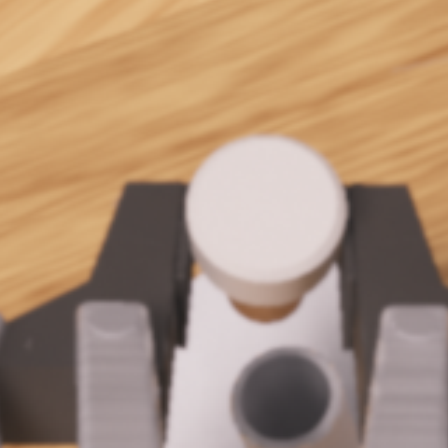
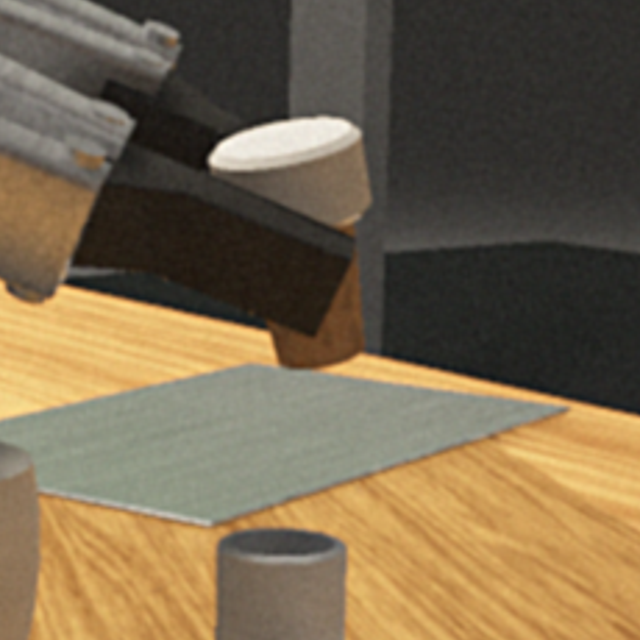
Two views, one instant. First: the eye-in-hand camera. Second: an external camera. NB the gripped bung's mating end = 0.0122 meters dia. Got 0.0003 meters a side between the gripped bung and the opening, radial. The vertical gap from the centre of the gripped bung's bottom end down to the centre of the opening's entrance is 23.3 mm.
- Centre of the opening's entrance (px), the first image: [285, 396]
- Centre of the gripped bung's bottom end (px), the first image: [265, 284]
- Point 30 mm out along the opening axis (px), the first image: [243, 288]
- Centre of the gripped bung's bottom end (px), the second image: [320, 354]
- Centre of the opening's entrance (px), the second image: [281, 542]
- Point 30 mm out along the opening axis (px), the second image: [287, 294]
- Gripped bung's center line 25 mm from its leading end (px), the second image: [284, 146]
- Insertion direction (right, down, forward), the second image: [-0.01, 0.98, 0.20]
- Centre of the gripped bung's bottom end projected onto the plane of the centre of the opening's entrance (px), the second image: [315, 547]
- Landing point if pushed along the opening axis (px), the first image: [295, 368]
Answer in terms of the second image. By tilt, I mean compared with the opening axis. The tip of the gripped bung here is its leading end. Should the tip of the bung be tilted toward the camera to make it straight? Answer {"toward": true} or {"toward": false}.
{"toward": true}
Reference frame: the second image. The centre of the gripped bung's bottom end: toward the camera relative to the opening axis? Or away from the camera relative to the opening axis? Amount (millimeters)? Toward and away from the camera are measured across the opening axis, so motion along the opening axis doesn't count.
Toward, 1.7 mm
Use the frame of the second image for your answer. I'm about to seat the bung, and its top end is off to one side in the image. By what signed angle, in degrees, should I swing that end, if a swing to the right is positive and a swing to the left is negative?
11°
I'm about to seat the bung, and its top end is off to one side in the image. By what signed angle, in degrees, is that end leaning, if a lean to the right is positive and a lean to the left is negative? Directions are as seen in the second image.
-11°
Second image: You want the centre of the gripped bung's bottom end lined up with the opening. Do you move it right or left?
Left
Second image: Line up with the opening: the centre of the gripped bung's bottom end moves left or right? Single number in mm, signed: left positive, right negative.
4.0
